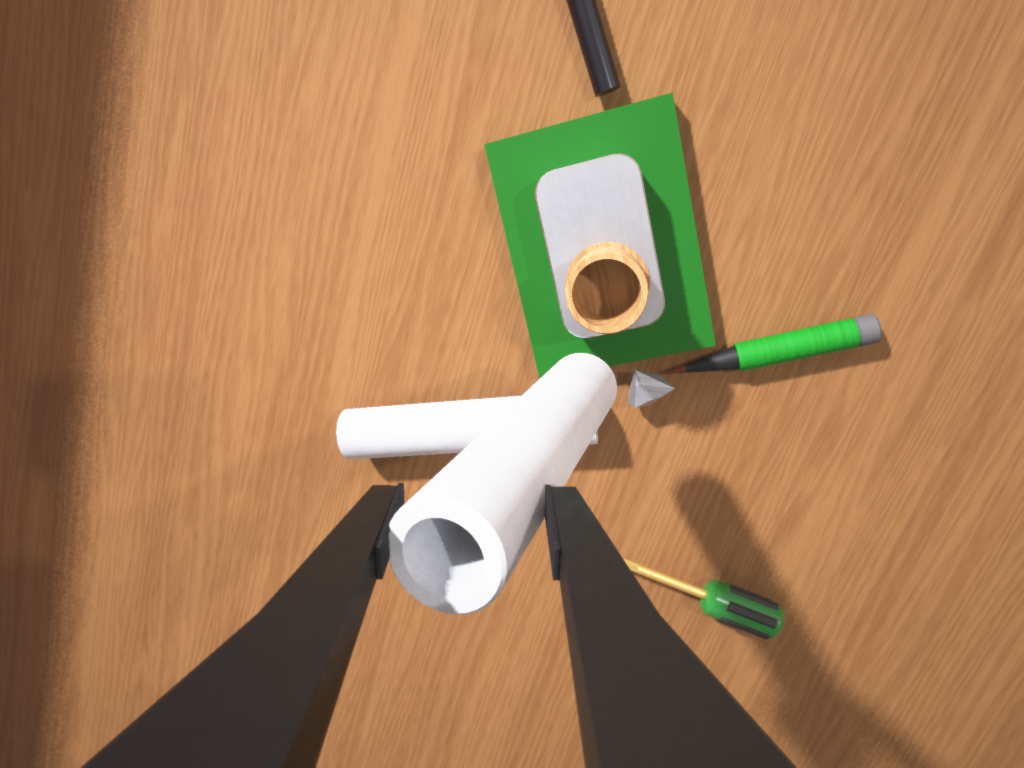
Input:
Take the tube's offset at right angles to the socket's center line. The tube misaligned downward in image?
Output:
Yes

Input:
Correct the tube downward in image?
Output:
No

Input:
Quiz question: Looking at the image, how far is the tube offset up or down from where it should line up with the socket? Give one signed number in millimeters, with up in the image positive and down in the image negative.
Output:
-35 mm

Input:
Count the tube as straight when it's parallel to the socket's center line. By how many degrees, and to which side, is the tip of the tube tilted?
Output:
10° to the right

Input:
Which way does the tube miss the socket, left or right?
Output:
left

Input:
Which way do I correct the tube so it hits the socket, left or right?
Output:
right
